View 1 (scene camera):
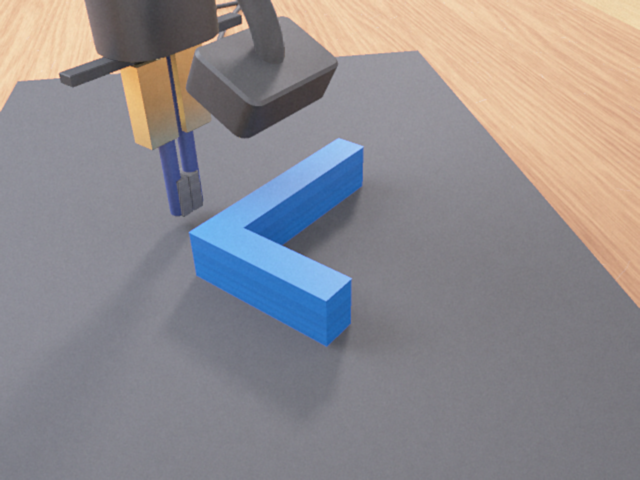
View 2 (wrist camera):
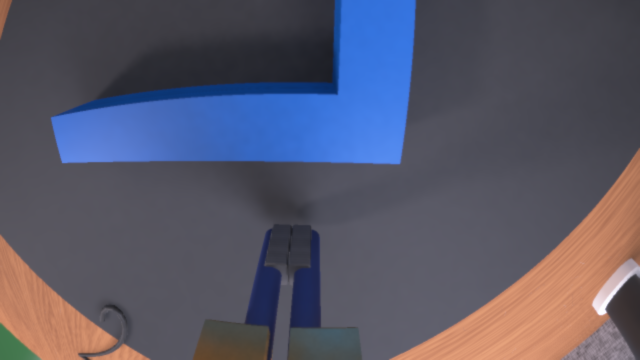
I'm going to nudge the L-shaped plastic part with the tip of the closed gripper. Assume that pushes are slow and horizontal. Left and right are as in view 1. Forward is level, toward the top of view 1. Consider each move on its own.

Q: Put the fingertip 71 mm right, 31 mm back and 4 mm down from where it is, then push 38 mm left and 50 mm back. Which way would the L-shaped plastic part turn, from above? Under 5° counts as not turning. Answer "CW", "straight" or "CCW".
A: straight

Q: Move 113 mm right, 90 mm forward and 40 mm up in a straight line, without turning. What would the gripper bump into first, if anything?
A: Nothing

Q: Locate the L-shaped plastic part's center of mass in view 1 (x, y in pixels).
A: (285, 230)

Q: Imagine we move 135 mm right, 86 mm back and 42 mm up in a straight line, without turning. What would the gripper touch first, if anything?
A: The L-shaped plastic part

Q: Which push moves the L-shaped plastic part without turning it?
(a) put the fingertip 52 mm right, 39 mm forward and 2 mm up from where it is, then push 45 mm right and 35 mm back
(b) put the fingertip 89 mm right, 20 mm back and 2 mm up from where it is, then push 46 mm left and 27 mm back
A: (b)

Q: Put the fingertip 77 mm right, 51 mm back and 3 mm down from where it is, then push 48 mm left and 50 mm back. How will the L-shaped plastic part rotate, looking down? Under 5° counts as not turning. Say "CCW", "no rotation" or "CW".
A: CW

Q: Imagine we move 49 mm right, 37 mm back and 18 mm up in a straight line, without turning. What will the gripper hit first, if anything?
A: The L-shaped plastic part

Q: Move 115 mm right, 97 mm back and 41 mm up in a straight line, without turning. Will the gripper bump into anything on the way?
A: Yes.

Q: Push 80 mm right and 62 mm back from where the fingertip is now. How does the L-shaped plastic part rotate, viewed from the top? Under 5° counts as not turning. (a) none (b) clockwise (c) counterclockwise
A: c

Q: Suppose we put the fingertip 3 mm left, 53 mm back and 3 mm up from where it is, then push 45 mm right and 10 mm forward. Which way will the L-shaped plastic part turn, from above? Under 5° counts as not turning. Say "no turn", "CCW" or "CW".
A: CCW

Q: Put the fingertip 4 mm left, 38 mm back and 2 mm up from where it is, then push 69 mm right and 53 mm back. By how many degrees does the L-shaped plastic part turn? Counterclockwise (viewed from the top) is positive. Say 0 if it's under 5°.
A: 37

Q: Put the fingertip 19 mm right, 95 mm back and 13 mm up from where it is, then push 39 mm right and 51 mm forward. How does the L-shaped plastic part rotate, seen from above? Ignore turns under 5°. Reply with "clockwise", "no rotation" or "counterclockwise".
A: no rotation

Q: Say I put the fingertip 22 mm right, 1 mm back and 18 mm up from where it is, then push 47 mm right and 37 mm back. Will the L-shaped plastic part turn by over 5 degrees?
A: No

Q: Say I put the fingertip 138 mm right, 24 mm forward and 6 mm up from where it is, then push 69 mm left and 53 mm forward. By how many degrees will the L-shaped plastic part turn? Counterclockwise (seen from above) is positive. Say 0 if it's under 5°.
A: 29

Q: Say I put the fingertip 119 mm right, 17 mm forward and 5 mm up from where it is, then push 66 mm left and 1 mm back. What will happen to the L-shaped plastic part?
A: It slides, and turns counterclockwise by about 30° (seen from above).

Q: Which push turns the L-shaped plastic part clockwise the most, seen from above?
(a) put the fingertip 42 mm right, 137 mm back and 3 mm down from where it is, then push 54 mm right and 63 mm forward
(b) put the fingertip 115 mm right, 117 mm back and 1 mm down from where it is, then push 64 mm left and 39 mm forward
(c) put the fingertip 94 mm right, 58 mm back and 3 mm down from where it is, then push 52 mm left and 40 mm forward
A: (b)
